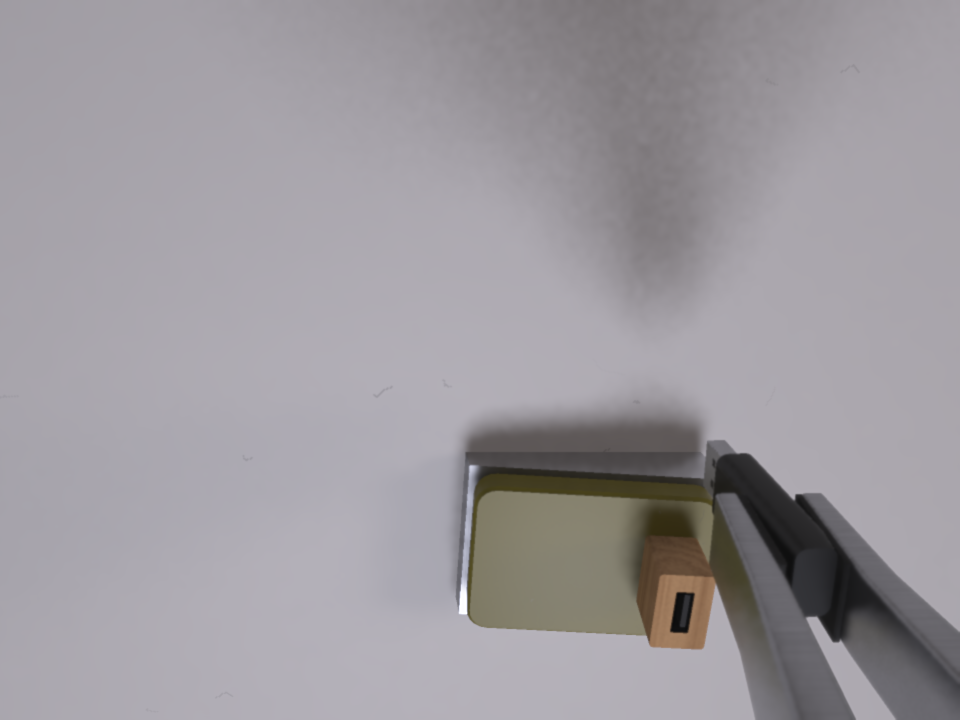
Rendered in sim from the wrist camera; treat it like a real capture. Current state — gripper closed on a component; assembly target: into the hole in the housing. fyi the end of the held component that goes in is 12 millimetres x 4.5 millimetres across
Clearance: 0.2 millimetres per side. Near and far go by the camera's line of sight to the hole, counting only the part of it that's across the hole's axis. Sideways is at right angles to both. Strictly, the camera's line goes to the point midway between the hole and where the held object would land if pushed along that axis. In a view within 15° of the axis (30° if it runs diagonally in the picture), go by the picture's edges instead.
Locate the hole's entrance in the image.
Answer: x=682, y=612
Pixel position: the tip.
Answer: x=713, y=462
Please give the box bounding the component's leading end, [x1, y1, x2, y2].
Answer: [702, 439, 725, 486]
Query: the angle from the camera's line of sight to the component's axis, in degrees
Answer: 31.8 degrees
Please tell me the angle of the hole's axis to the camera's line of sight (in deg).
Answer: 37.1 degrees
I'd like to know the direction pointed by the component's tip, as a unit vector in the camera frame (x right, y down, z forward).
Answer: [-0.10, -0.32, 0.94]
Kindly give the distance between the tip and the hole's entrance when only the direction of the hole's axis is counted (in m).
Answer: 0.0018 m
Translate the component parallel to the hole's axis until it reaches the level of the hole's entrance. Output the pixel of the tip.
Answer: x=711, y=459
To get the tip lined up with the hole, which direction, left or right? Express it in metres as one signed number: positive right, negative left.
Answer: -0.0225
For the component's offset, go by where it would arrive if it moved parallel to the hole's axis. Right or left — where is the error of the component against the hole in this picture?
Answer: Right
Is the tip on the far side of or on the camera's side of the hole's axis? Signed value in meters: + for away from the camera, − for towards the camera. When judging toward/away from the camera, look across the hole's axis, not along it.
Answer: -0.0373
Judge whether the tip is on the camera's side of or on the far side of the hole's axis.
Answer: camera's side
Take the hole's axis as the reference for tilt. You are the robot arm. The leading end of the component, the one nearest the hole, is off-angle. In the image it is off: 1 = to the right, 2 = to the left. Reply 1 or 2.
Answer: 2
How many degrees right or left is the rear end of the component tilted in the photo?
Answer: 5.0° right.
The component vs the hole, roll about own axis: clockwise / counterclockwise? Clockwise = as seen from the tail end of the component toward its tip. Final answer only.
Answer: counterclockwise
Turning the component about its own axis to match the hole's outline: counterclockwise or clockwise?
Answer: clockwise
